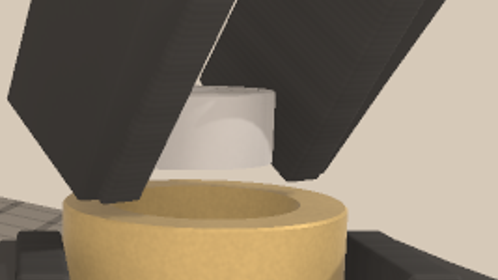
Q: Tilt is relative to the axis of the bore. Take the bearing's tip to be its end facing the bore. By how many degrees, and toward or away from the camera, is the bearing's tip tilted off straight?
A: 2 degrees, toward the camera.

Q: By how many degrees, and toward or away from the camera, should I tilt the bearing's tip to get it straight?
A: 2 degrees, away from the camera.

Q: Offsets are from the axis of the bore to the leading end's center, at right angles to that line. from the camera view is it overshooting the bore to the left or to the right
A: to the left

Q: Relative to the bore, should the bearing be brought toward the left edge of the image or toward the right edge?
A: It should be brought toward the right edge.

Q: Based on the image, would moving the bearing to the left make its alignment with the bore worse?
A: Yes
